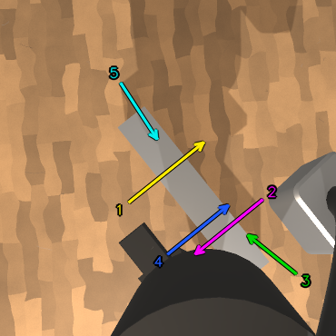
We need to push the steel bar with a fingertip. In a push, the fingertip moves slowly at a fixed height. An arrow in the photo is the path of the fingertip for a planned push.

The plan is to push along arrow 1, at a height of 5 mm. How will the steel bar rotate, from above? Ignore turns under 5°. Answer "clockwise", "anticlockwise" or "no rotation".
clockwise
